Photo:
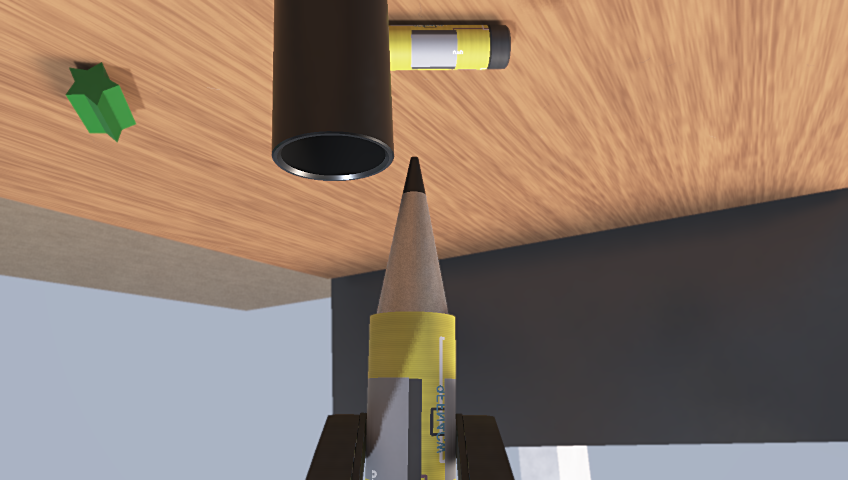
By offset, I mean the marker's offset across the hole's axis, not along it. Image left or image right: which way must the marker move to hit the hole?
Image left

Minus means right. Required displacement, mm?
19.8 mm

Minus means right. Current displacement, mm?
-19.8 mm

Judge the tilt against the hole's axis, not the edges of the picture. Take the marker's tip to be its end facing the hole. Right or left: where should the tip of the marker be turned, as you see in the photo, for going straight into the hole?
left

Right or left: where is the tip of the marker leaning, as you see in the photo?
right

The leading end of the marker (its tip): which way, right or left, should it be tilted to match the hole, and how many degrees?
Left, 3.5°

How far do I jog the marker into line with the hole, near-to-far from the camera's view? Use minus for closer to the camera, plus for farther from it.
+10.5 mm
